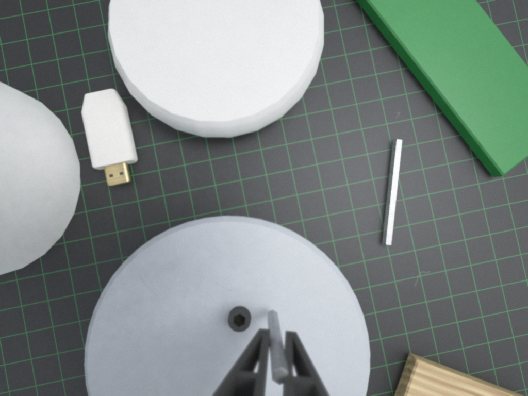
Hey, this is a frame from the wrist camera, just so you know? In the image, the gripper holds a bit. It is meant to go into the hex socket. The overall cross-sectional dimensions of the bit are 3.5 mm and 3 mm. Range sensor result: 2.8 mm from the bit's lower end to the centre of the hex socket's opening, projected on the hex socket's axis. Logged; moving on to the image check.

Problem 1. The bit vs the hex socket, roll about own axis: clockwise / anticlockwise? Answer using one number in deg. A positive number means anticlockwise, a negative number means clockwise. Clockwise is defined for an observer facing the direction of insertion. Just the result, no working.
2

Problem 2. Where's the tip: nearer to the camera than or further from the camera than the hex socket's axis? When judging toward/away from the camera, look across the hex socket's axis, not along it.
nearer

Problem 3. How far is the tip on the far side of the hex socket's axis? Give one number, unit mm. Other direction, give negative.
-2.8

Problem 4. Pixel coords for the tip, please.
(272, 314)

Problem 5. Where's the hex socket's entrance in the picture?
(239, 320)

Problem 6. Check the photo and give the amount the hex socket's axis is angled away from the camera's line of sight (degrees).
18

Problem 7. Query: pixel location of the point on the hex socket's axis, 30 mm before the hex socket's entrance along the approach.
(231, 364)

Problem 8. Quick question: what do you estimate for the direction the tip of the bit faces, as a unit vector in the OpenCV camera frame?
[-0.02, 0.04, 1.00]

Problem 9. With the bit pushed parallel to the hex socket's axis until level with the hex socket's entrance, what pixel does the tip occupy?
(271, 312)

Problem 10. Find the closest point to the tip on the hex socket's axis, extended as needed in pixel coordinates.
(238, 323)
